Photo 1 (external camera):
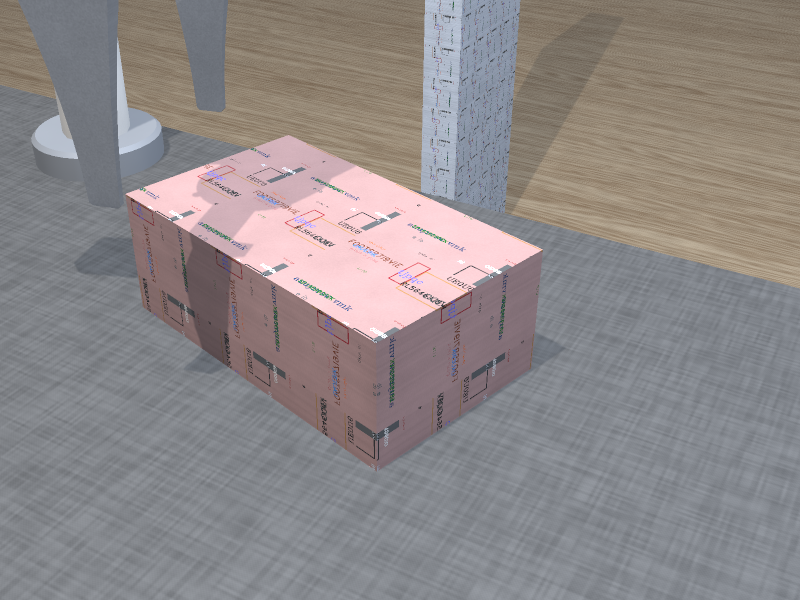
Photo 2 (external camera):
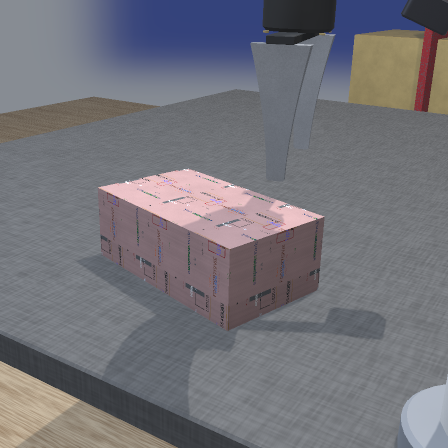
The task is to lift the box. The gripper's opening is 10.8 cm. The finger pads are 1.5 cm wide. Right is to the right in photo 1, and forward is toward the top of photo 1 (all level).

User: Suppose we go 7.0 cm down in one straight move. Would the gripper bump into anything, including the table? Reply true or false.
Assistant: true
